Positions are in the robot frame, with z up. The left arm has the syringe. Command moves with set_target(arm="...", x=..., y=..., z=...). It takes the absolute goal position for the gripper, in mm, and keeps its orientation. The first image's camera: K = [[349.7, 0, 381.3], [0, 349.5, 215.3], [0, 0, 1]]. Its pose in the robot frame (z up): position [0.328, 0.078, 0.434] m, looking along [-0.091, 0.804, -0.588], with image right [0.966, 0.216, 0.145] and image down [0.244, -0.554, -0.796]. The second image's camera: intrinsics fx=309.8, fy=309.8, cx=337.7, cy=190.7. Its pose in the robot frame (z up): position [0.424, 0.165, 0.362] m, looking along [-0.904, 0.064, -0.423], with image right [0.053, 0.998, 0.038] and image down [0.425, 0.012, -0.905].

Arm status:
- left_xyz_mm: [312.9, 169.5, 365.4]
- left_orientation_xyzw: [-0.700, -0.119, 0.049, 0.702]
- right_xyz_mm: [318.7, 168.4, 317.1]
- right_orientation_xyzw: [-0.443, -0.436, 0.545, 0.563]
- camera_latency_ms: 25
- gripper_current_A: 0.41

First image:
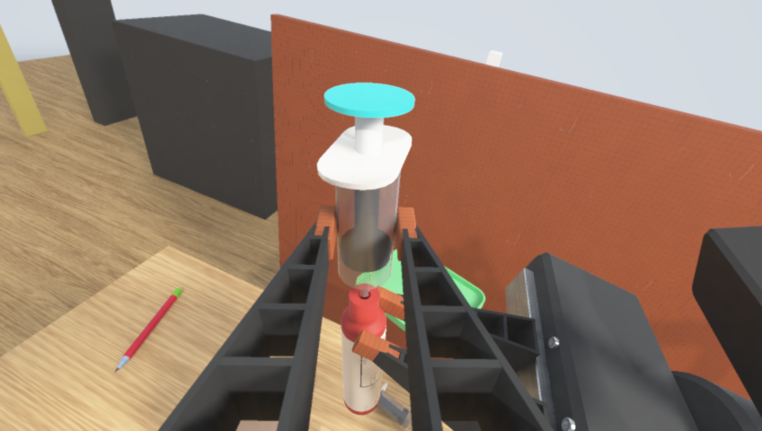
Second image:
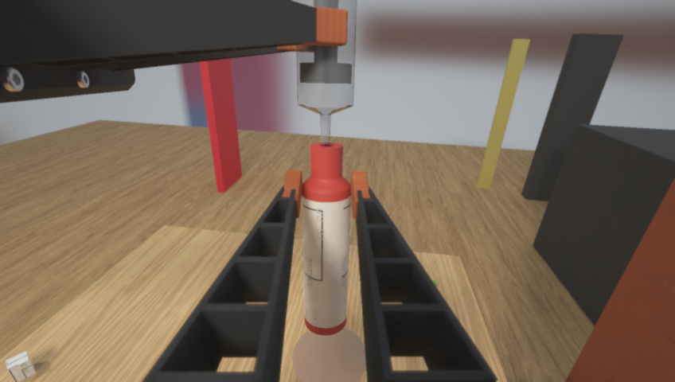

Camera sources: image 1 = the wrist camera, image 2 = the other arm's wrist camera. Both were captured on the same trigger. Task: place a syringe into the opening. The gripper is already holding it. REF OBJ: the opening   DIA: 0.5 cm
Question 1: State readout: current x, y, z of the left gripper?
[312.9, 169.5, 365.4]

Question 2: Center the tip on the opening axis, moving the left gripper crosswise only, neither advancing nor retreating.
set_target(arm="left", x=312.8, y=170.0, z=365.4)
